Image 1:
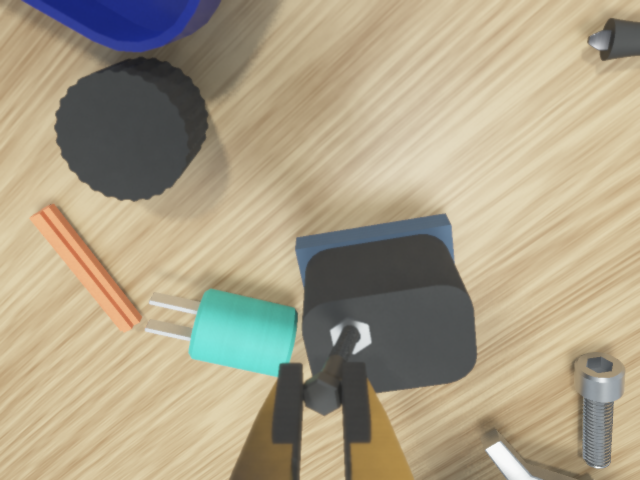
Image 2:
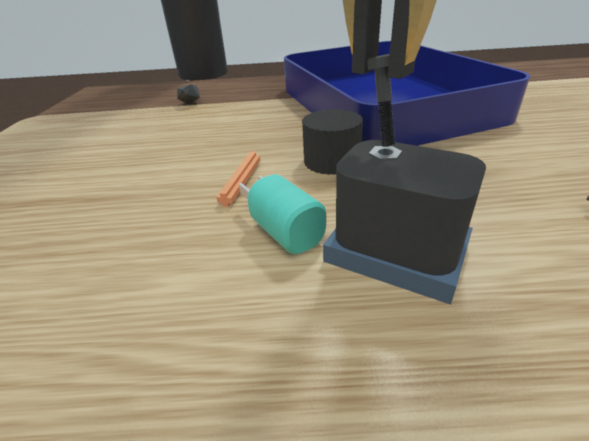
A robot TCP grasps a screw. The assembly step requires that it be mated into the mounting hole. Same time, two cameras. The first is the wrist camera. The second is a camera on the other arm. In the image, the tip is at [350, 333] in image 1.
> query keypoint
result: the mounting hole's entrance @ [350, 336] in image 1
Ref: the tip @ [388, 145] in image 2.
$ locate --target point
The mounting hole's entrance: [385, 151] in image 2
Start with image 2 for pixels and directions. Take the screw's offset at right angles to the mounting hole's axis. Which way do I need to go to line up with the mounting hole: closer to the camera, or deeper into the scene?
Closer to the camera.
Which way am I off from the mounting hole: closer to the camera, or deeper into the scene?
Deeper into the scene.
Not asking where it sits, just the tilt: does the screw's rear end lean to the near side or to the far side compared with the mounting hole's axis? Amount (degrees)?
12.8 degrees to the far side
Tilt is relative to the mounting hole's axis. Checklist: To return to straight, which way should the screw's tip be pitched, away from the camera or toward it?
The tip should be pitched 12.8° away from the camera.
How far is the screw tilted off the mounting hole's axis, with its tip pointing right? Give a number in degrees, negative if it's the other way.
10.6
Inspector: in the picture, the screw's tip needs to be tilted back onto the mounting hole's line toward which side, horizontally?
Left
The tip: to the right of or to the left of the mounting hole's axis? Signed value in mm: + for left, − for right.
-1.0
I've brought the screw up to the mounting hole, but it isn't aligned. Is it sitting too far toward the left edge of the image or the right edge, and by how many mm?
The right edge, 1.0 mm
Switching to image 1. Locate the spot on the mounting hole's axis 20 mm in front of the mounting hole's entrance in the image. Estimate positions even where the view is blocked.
[354, 379]
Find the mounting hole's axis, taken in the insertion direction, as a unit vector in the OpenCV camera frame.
[0.01, -0.43, 0.90]
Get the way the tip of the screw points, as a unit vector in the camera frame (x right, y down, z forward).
[0.27, -0.31, 0.91]
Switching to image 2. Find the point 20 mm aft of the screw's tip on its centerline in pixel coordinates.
[384, 96]
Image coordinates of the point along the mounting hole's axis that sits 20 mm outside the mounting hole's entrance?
[390, 104]
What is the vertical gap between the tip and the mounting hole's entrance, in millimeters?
1.8
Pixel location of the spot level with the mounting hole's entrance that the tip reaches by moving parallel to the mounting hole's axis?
[388, 149]
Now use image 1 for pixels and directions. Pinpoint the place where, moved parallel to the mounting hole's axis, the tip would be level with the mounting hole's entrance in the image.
[350, 329]
